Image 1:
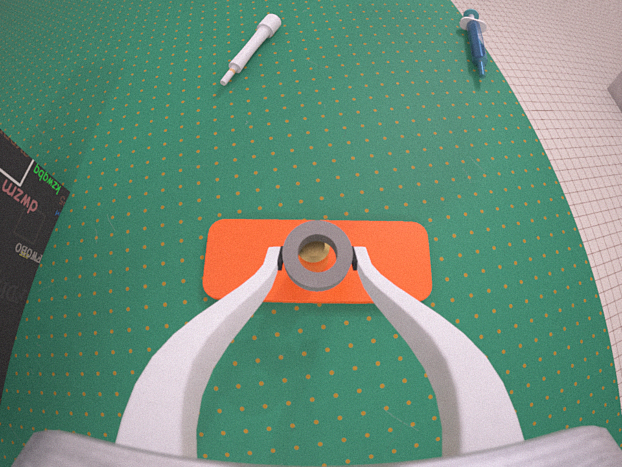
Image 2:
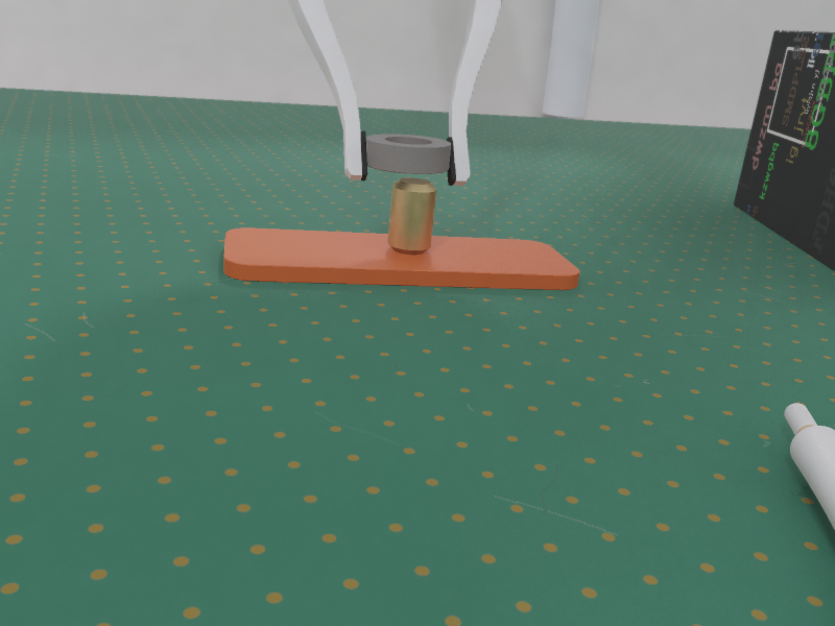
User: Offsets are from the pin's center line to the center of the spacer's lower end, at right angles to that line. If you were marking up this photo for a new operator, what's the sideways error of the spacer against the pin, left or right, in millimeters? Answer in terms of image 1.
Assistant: Right, 2 mm

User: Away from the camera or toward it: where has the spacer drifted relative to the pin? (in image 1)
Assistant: Toward it

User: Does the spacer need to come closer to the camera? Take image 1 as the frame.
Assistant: No.
